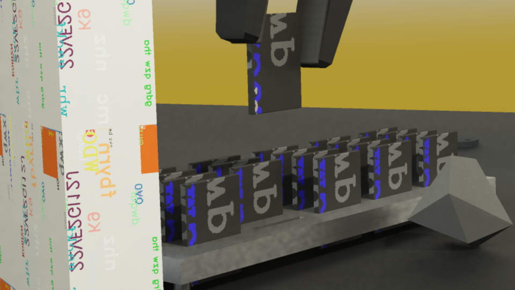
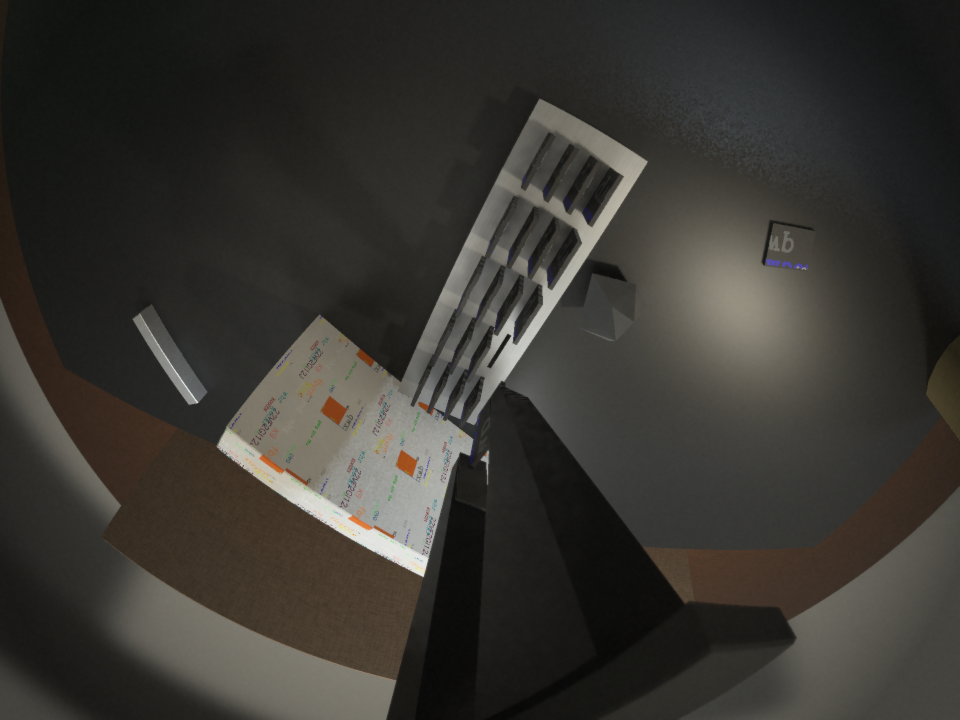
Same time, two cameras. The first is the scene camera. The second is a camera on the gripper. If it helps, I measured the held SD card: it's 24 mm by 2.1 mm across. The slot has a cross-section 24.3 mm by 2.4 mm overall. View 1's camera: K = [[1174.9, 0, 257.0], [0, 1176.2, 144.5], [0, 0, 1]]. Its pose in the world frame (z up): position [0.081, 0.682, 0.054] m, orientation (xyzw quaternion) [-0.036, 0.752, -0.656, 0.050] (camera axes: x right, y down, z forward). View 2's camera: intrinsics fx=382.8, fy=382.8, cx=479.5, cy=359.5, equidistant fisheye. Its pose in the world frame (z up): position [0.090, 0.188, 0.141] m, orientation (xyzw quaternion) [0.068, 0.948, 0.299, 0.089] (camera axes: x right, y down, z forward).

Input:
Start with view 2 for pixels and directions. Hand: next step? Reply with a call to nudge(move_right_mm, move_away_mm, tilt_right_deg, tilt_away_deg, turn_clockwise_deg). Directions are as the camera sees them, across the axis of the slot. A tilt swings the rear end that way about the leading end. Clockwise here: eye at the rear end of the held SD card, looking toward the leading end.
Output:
nudge(0.1, -0.2, 0, 0, 0)
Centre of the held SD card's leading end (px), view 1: (275, 111)
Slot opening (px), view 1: (278, 222)
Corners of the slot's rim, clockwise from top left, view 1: (251, 228), (299, 216), (305, 217), (257, 229)
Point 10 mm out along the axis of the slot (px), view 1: (278, 193)
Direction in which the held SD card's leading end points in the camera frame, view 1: [0.03, 0.99, 0.13]
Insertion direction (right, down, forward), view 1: [0.03, 0.99, 0.13]
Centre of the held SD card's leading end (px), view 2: (491, 399)
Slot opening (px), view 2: (498, 351)
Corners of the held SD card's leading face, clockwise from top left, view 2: (501, 380), (505, 382), (482, 416), (477, 414)
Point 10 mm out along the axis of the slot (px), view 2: (497, 362)
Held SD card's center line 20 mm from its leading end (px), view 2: (486, 431)
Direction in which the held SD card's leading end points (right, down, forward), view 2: [0.13, -0.58, 0.81]
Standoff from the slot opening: 37.6 mm
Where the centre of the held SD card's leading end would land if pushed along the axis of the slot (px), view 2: (498, 351)
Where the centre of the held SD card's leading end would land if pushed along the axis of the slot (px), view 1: (278, 222)
